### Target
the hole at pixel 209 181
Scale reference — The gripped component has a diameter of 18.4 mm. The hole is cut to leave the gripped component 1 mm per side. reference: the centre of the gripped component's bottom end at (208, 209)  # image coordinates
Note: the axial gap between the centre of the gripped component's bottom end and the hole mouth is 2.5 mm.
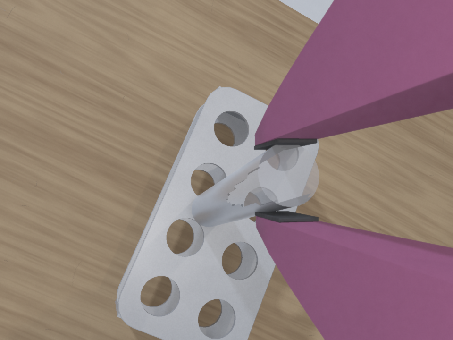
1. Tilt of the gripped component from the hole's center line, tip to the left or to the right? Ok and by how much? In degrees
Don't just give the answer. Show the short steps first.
Tip at (208, 209)
50 mm back along its center line: (230, 200)
If it were straight, that would be at (233, 205)
The difference has a component of 2.7 px to the left
At about 2.26 px/mm, that's 2.7 / 2.26 = 1.2 mm
Its back end leans asin(1.2 / 50) = 1° that way, so its tip points to the right
=> 1 deg right
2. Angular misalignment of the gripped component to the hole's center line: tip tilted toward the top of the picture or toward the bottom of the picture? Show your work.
Tip at (208, 209)
50 mm back along its center line: (230, 200)
If it were straight, that would be at (233, 205)
The difference has a component of 5.0 px toward the top of the picture
At about 2.35 px/mm, that's 5.0 / 2.35 = 2.1 mm
Its back end leans asin(2.1 / 50) = 2° that way, so its tip points toward the bottom of the picture
=> Down
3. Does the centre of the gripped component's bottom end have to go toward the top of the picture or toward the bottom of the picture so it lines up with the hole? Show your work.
Tip at (208, 209), hole at (209, 181)
Gap along the axis ≈ 2.5 mm
Pushed straight in, it lands at (207, 209)
Its miss has a component of 28.5 px toward the bottom of the picture
Scale that way ≈ 1.86 px/mm
Offset = 28.5 / 1.86 = 15.3 mm
=> Up
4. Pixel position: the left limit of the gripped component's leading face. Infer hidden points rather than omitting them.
(193, 209)
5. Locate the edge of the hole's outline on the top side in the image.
(209, 162)
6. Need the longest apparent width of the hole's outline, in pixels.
37
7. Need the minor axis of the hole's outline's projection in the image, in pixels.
36
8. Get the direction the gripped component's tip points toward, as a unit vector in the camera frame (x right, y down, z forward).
[-0.23, 0.17, 0.96]
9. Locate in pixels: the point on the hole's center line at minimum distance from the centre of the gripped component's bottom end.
(210, 181)
